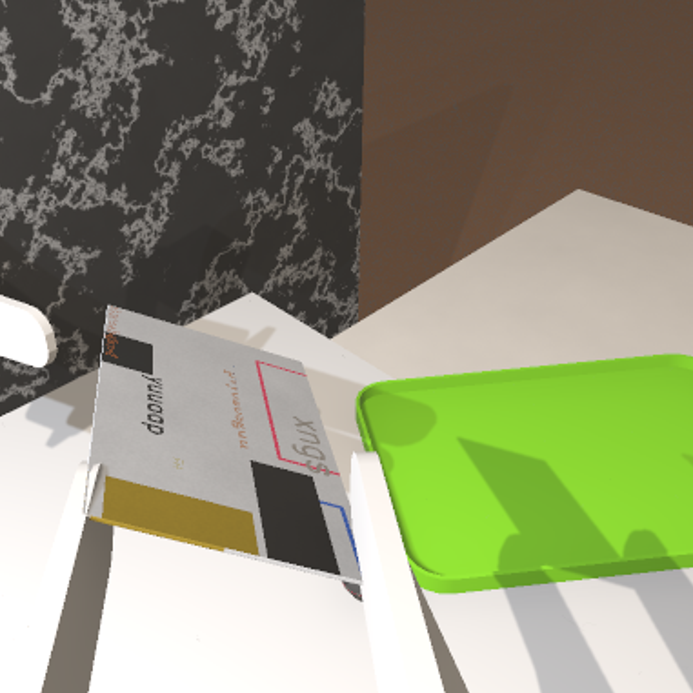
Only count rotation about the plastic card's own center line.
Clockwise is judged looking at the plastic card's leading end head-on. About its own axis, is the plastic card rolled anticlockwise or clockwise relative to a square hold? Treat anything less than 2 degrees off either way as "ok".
Anticlockwise
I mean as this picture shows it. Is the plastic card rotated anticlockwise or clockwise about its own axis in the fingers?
Clockwise
